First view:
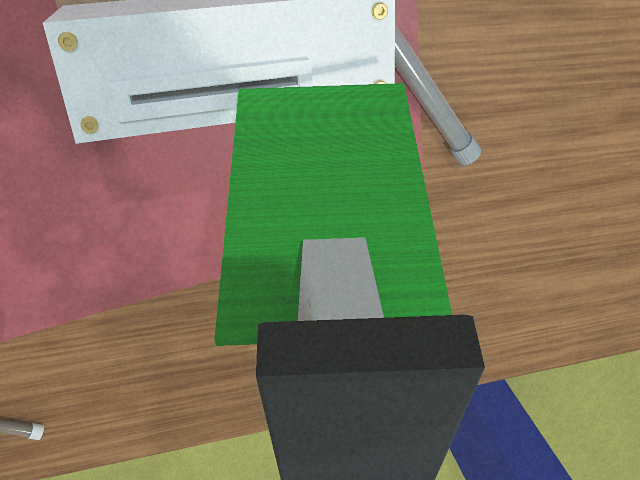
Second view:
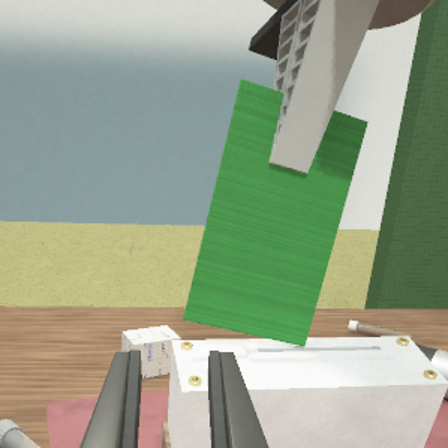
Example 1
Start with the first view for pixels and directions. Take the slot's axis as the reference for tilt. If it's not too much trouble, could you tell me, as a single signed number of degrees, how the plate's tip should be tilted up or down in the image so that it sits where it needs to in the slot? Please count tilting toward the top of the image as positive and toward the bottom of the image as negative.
-22.6°
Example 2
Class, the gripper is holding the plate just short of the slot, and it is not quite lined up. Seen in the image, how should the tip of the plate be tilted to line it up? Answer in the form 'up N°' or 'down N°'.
down 22.6°
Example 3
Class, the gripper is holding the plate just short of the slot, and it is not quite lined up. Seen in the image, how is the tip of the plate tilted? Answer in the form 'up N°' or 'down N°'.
up 22.6°
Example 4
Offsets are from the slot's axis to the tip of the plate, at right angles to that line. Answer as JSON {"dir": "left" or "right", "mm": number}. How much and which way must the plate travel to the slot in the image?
{"dir": "left", "mm": 32.4}
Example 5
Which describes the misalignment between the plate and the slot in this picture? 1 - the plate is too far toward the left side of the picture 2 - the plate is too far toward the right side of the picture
2
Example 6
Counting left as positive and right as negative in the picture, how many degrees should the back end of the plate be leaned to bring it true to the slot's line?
-12.1°
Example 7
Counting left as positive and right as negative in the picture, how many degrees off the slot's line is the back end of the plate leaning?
12.1°
